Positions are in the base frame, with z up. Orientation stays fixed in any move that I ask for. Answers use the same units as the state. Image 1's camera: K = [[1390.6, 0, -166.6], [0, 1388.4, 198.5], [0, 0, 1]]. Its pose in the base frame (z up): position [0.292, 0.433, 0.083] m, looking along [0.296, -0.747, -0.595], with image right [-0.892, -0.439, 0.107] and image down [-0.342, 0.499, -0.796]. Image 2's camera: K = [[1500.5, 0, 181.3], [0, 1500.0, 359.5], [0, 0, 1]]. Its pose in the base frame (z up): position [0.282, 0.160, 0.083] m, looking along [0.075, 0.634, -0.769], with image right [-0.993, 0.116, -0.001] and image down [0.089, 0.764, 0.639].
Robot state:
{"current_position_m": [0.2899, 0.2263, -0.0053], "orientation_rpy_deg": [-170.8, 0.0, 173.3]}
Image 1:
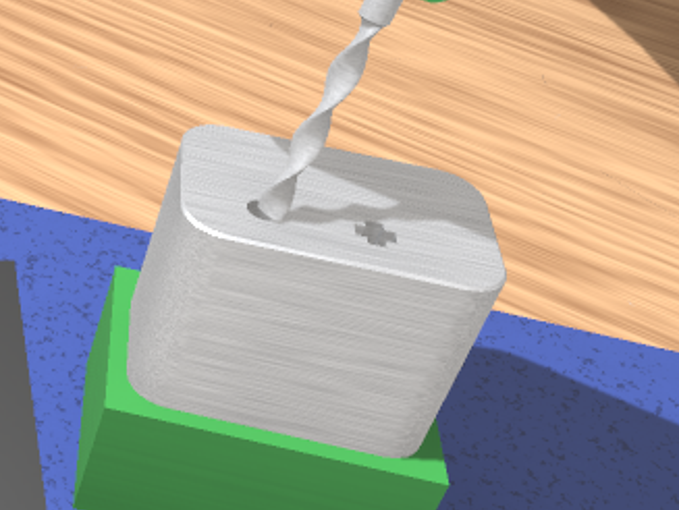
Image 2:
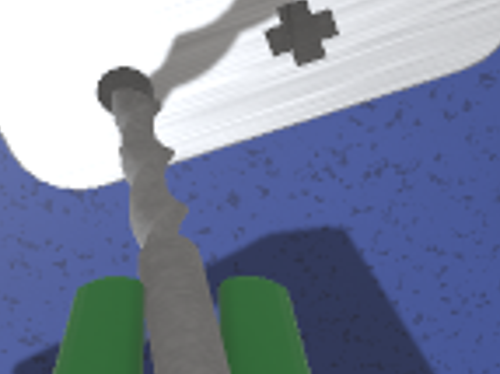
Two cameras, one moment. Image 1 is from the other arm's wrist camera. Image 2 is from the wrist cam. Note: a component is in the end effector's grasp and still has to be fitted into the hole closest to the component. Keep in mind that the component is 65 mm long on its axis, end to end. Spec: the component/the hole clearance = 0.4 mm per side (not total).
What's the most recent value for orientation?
[-170.8, 0.0, 173.3]
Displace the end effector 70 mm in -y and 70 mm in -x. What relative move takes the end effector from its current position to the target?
[-0.0700, -0.0700, 0.0000]
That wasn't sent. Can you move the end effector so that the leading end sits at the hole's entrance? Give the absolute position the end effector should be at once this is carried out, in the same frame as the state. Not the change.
[0.2909, 0.2253, -0.0057]
